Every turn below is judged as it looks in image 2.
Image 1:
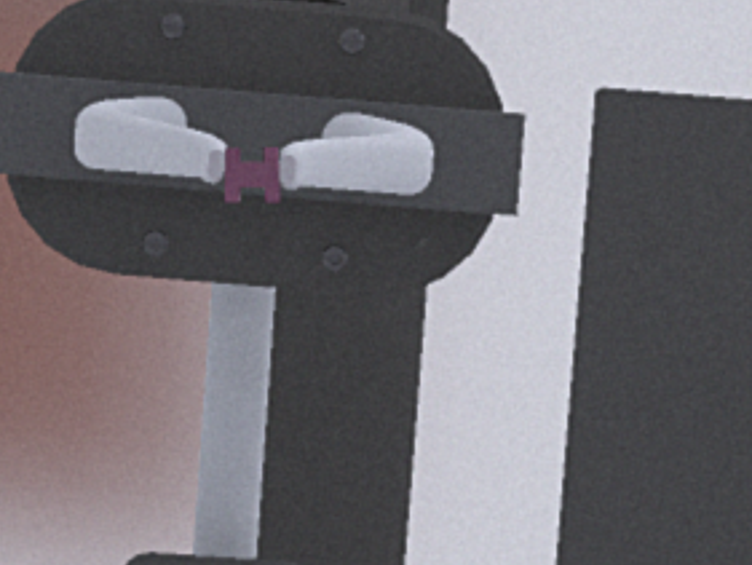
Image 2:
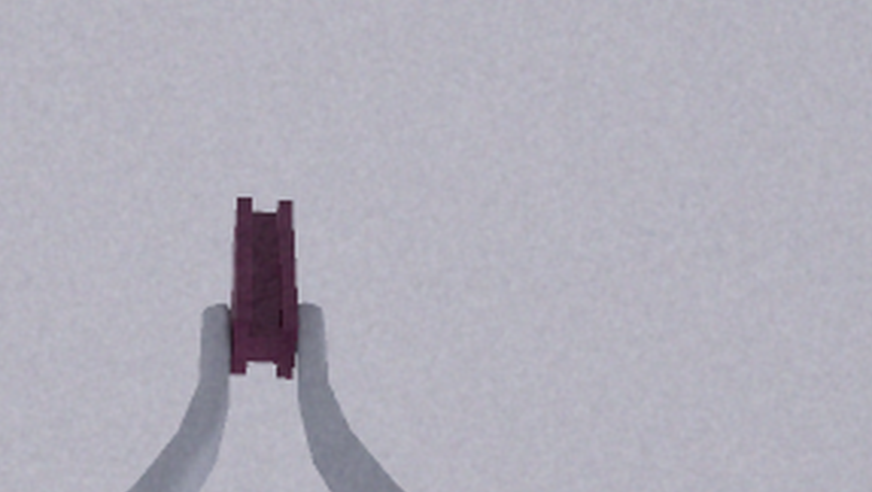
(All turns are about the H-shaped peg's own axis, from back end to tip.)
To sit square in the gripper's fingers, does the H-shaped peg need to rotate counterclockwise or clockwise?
Counterclockwise
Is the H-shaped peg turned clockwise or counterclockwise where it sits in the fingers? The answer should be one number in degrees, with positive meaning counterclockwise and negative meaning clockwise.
-6
